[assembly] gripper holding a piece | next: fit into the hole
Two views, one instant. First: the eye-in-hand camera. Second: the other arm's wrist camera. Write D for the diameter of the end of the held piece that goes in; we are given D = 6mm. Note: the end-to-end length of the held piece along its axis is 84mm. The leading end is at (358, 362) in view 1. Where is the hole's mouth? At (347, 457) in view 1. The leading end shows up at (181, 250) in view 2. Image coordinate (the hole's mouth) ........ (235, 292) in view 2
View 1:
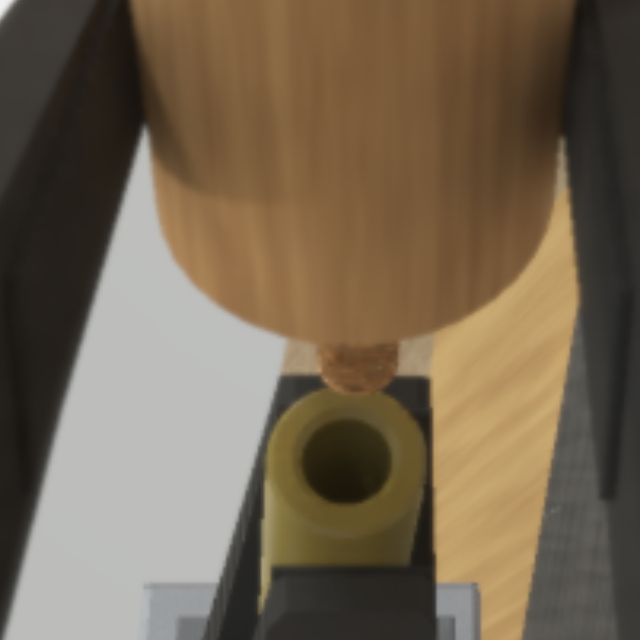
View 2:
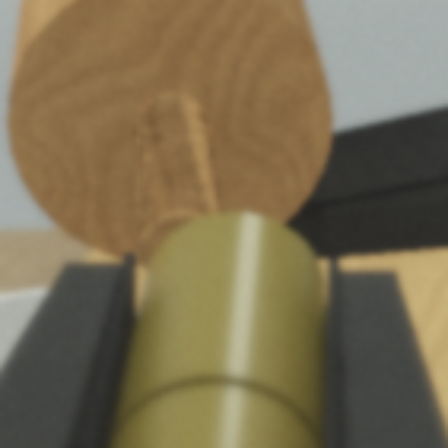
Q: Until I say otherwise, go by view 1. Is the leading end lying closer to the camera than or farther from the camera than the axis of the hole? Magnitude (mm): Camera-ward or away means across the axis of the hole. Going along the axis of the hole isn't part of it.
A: farther, 4.0 mm
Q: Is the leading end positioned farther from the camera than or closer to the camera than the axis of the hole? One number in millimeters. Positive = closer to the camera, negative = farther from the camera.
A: -4.0
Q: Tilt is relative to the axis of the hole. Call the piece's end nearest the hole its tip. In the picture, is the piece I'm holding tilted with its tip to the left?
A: No
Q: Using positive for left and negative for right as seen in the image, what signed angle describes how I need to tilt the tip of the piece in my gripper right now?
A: 4°
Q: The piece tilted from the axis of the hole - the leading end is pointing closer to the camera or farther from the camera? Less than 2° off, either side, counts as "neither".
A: closer
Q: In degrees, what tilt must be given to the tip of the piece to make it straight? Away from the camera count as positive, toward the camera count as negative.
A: +6°
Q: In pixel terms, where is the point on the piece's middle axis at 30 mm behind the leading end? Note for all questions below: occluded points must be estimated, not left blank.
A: (356, 76)
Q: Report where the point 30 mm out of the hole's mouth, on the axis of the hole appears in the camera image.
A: (372, 239)
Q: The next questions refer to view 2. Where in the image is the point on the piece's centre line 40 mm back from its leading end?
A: (164, 32)
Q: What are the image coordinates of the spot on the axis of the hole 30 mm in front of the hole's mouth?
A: (252, 125)
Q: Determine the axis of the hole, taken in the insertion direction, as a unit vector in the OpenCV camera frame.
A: [0.00, 0.42, -0.91]
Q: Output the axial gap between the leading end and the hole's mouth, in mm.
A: 6.9 mm
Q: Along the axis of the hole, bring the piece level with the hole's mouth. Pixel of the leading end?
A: (174, 295)
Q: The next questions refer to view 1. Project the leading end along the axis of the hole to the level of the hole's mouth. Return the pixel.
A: (353, 406)
